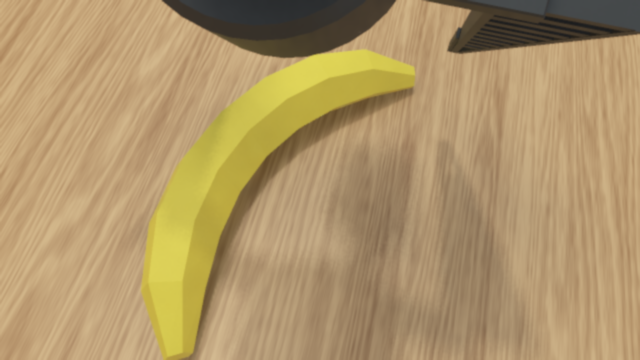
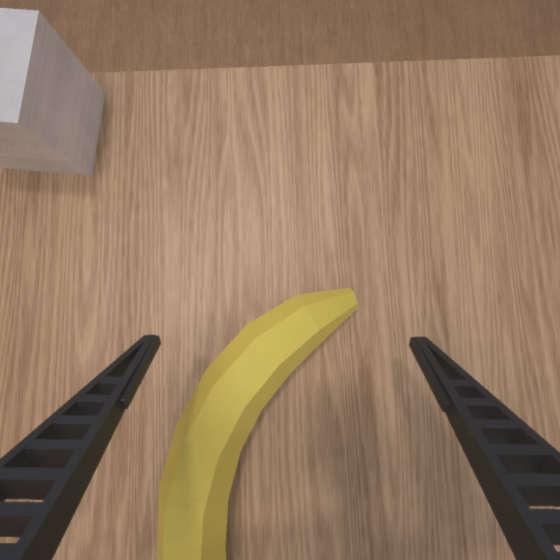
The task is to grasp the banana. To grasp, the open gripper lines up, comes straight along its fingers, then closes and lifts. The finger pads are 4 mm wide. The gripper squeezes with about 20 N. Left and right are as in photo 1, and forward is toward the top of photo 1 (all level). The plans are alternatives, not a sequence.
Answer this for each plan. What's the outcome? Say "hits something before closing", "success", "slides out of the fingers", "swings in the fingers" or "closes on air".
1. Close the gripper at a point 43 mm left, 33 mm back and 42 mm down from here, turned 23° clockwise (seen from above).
success
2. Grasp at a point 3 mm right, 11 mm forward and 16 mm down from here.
closes on air
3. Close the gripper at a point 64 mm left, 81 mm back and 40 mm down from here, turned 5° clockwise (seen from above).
success
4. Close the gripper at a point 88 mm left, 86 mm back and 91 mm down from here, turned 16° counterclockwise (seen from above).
hits something before closing
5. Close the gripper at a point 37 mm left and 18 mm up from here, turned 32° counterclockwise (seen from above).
closes on air
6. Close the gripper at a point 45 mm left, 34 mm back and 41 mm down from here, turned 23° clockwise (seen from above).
success
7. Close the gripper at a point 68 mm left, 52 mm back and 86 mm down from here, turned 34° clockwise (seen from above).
hits something before closing
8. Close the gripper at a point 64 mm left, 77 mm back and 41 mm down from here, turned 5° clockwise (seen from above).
success
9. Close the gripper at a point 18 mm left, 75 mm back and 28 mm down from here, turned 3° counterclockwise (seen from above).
hits something before closing
